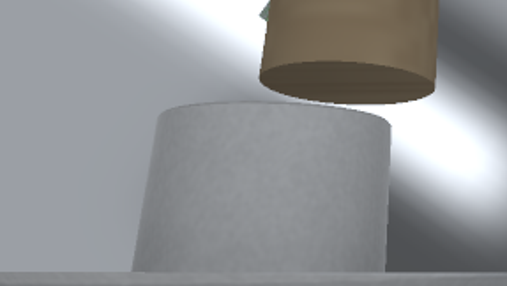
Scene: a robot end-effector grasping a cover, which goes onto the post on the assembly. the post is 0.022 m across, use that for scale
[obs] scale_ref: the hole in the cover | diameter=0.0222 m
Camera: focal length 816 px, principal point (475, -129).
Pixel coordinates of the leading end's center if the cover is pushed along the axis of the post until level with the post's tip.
(284, 72)
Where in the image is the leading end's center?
(277, 121)
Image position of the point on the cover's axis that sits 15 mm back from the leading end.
(262, 264)
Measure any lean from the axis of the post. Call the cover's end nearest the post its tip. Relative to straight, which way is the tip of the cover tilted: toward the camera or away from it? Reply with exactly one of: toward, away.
toward
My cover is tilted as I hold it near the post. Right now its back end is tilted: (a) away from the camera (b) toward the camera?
a
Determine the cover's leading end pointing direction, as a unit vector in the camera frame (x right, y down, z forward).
[0.00, -0.90, 0.44]
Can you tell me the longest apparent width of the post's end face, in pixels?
176 px
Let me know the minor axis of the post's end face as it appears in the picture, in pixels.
43 px
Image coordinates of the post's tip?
(348, 85)
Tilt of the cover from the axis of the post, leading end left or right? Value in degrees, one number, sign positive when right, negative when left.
-2
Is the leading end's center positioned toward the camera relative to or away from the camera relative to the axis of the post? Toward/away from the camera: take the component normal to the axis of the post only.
Toward
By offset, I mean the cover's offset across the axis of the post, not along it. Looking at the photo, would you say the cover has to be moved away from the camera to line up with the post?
Yes
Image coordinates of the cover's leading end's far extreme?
(279, 138)
